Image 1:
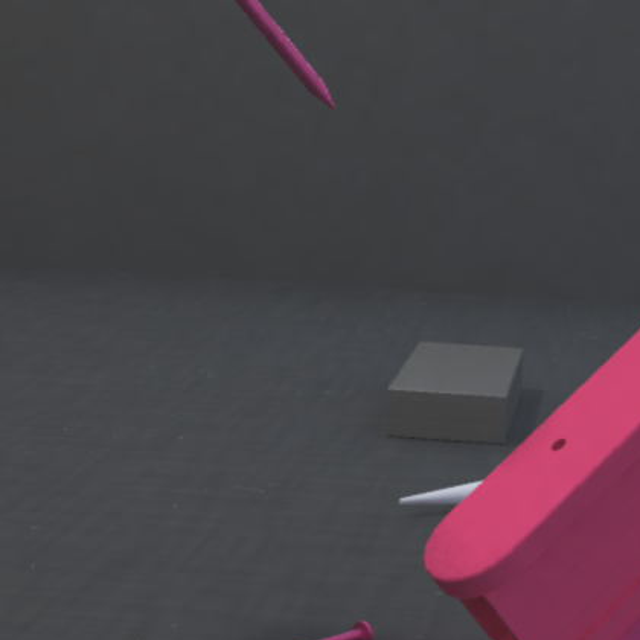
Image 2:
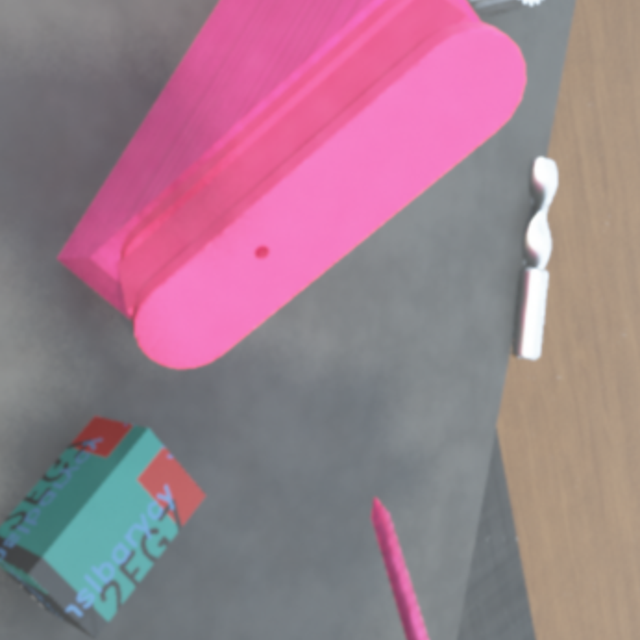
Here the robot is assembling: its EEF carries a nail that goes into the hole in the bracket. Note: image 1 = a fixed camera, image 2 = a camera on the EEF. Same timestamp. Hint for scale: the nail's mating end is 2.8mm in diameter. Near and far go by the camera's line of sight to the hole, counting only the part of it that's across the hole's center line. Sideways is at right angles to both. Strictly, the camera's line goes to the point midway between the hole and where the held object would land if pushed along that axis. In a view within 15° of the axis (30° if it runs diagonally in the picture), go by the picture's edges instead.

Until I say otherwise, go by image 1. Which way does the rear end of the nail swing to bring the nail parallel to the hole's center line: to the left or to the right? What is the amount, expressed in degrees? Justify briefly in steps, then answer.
Leading end at (333,108)
10 mm back along its center line: (295,60)
If it were straight, that would be at (300,58)
The difference has a component of 5.6 px to the left
At about 6.05 px/mm, that's 5.6 / 6.05 = 0.9 mm
Its rear end leans asin(0.9 / 10) = 5° that way, so its leading end points to the right
Answer: right, 5 degrees
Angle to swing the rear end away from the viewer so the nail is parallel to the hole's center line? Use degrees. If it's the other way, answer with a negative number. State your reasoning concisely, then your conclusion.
Leading end at (333,108)
10 mm back along its center line: (295,60)
If it were straight, that would be at (300,58)
The difference has a component of 1.6 px away from the viewer
At about 1.77 px/mm, that's 1.6 / 1.77 = 0.9 mm
Its rear end leans asin(0.9 / 10) = 5° that way, so its leading end points toward the viewer
Answer: -5
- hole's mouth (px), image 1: (558,444)
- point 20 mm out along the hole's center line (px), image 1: (507,369)
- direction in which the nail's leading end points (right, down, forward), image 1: [0.58, 0.65, 0.48]
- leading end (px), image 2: (374,498)
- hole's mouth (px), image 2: (261,252)
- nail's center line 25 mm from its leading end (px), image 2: (412,623)
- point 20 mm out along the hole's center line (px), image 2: (283,300)
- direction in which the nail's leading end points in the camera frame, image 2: [-0.03, -0.55, 0.83]
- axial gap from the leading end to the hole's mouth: 79.2 mm
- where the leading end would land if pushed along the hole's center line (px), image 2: (262,249)
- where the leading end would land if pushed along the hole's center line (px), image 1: (559,442)
